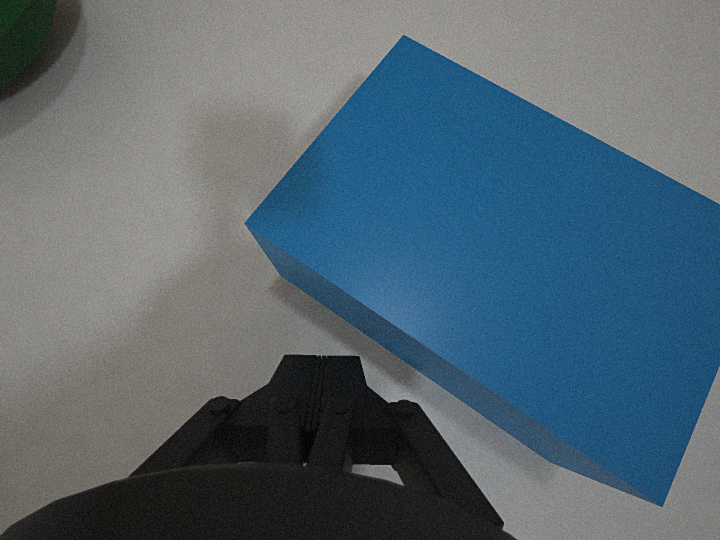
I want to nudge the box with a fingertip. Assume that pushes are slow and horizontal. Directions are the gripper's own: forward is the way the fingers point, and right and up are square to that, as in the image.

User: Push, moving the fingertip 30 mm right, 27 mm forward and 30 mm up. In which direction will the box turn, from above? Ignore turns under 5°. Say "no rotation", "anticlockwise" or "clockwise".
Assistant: clockwise

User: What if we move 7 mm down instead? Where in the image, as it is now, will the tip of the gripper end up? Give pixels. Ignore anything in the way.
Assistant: [322, 391]

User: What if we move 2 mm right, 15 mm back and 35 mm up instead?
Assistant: [320, 289]

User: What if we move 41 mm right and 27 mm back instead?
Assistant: [490, 454]

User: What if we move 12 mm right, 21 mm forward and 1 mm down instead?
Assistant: [363, 333]

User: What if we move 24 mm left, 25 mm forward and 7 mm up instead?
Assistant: [258, 305]

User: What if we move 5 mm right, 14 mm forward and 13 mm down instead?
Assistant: [341, 374]
